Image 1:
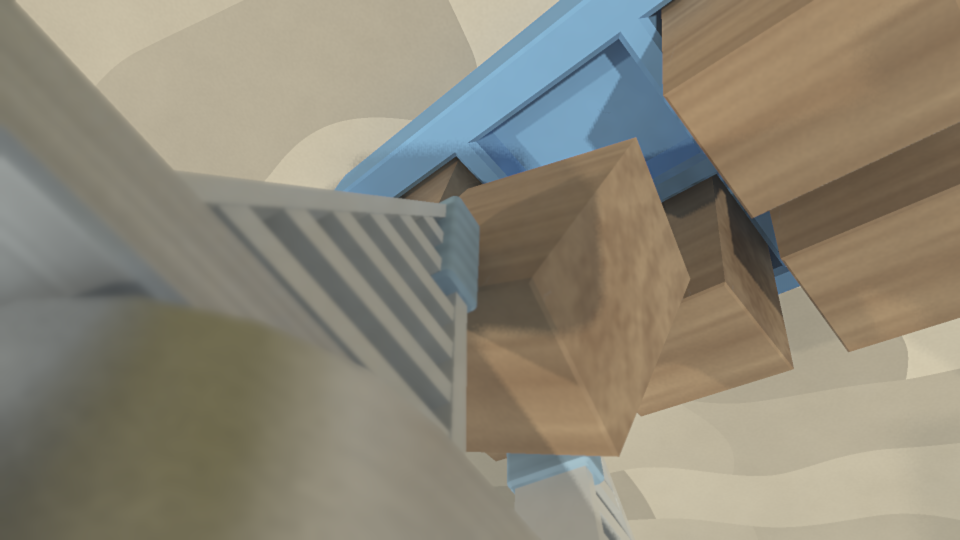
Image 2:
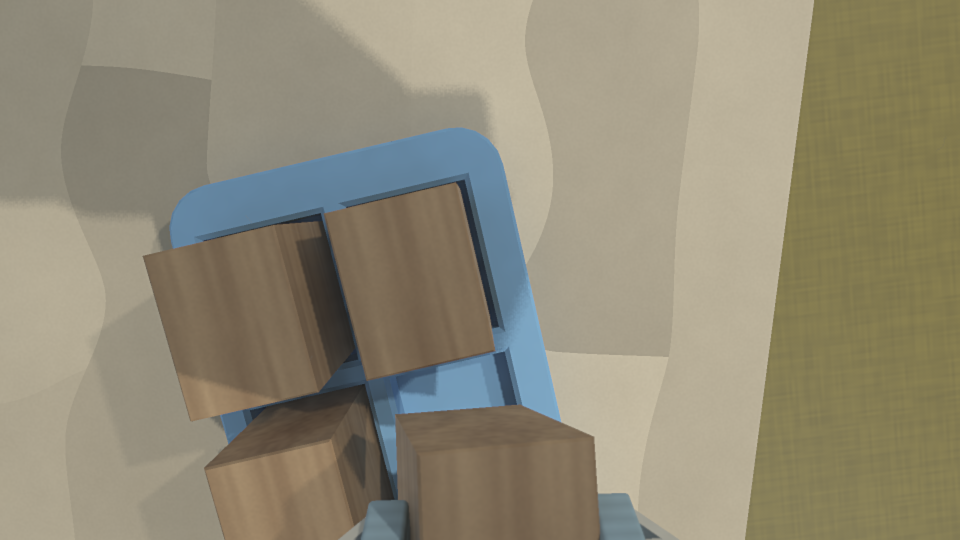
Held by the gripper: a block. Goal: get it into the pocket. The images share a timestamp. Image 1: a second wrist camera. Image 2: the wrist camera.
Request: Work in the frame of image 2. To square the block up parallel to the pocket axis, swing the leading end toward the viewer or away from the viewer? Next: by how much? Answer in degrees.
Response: toward, 11.6 degrees

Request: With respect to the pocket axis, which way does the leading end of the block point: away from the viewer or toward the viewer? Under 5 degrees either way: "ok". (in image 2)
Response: away
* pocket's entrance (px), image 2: [463, 437]
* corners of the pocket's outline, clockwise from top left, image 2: [388, 379], [504, 352], [537, 493], [423, 519]
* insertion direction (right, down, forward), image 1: [0.21, -0.65, 0.73]
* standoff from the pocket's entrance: 28 mm

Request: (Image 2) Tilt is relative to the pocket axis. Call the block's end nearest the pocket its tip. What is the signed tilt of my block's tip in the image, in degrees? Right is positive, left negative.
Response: -10.8°

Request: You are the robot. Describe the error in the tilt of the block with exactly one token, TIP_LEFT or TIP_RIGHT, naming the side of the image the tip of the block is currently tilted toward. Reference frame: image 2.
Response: TIP_LEFT
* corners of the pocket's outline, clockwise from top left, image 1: [474, 144], [618, 41], [701, 155], [556, 234]
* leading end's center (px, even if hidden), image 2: [462, 493]
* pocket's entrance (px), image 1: [583, 149]
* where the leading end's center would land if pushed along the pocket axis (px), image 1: [587, 148]
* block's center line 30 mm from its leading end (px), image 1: [495, 338]
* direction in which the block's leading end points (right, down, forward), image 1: [0.46, -0.53, 0.72]

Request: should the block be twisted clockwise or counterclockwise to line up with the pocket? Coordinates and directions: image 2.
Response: counterclockwise
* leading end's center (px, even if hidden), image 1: [573, 230]
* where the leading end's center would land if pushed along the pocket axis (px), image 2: [464, 440]

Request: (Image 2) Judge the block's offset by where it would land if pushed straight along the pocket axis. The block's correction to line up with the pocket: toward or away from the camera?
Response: Toward
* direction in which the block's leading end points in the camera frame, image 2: [-0.21, 0.09, 0.97]
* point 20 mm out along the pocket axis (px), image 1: [574, 206]
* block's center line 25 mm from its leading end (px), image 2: [491, 534]
